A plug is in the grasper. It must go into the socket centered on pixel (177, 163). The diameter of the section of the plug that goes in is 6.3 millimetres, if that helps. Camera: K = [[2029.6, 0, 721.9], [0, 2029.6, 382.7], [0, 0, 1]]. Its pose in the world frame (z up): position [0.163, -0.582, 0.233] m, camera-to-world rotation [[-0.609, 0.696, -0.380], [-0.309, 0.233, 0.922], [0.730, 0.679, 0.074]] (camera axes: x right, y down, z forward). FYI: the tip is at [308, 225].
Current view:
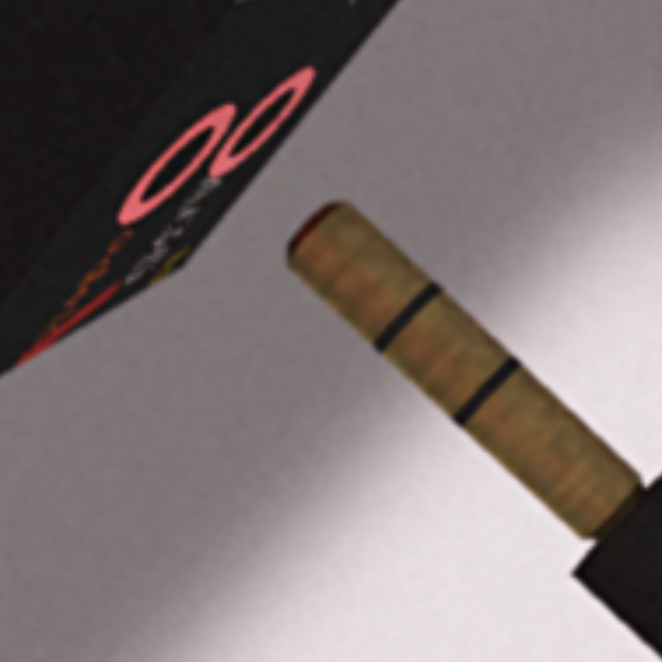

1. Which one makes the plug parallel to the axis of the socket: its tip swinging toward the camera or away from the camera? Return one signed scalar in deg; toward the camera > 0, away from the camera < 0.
+1
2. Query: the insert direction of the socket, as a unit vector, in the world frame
[0.00, 0.00, -1.00]
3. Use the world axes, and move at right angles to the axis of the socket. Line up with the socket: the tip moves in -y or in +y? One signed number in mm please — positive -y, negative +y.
+5
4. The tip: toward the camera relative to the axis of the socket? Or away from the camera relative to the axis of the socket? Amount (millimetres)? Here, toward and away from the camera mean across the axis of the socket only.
away, 6 mm
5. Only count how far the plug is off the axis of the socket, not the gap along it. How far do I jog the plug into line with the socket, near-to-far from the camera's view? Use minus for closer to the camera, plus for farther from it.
-6 mm
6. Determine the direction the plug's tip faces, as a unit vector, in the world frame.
[-0.01, 0.02, -1.00]
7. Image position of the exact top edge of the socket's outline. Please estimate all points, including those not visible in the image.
[213, 125]
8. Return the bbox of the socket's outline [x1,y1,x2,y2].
[139, 125, 214, 202]
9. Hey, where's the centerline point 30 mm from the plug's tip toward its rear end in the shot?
[622, 517]
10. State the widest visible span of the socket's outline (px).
106 px
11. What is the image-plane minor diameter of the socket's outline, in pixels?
20 px
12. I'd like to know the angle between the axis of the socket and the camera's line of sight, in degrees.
79°
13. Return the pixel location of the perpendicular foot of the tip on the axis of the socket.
[270, 249]
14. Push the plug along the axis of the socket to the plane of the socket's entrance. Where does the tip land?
[219, 143]
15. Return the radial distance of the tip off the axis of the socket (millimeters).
7 mm
